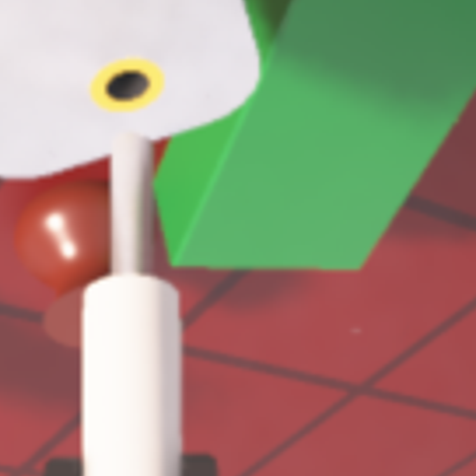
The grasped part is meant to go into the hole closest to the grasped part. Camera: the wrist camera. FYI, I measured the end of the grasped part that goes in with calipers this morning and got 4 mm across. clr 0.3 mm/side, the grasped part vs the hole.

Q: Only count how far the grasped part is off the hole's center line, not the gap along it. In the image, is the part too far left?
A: Yes
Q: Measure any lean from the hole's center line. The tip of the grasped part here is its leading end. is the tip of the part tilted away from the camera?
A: no
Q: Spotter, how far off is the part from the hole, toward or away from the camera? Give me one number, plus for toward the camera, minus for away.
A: -4.3 mm
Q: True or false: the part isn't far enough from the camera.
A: False
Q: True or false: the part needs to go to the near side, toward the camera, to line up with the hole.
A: True
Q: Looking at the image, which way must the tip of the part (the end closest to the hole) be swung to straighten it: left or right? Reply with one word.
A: left
